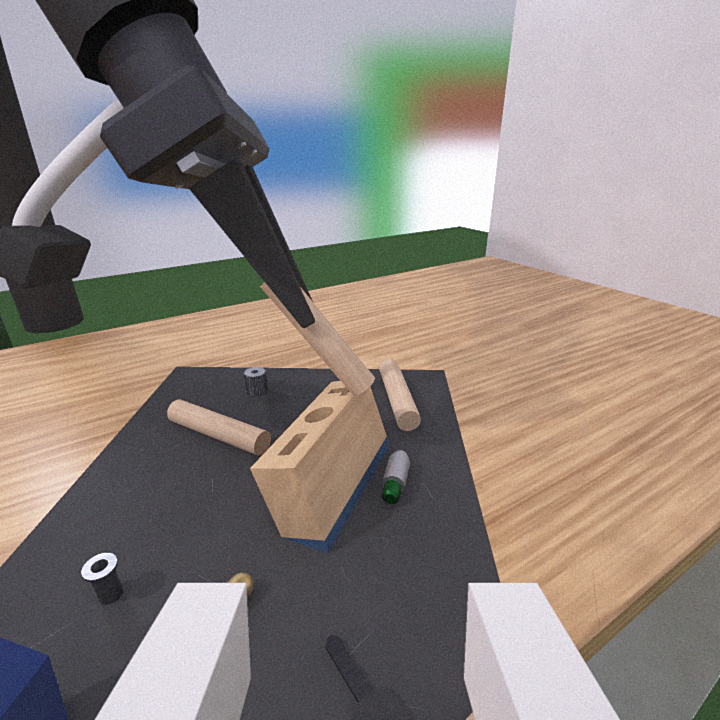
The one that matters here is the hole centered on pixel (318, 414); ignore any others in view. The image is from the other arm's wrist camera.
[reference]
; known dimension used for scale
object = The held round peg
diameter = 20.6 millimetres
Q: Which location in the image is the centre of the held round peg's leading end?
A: (363, 385)

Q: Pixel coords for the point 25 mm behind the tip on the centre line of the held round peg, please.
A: (342, 360)

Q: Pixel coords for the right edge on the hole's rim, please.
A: (333, 409)

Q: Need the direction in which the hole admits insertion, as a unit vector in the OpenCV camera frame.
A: [0.30, 0.89, 0.33]

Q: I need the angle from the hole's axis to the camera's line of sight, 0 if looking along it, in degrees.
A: 67

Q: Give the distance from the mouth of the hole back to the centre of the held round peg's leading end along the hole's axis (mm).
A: 3.8

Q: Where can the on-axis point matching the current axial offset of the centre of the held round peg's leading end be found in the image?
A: (317, 409)

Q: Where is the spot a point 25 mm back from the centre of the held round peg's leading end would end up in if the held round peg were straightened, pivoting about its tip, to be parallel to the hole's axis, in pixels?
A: (353, 354)

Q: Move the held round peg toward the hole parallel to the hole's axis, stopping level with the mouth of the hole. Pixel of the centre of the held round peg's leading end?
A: (365, 390)

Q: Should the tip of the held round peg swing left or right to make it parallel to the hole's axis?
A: left

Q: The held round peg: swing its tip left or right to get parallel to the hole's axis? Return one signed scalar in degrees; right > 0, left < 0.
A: -20

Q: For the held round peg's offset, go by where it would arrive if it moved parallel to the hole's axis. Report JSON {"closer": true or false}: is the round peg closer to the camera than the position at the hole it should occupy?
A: {"closer": false}

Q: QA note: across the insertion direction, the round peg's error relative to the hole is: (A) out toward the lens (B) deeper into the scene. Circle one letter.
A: B

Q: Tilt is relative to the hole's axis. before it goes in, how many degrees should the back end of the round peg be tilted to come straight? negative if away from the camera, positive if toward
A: +4°

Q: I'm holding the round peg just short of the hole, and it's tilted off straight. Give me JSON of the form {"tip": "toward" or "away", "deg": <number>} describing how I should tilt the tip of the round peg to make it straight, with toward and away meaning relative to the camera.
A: {"tip": "away", "deg": 4}
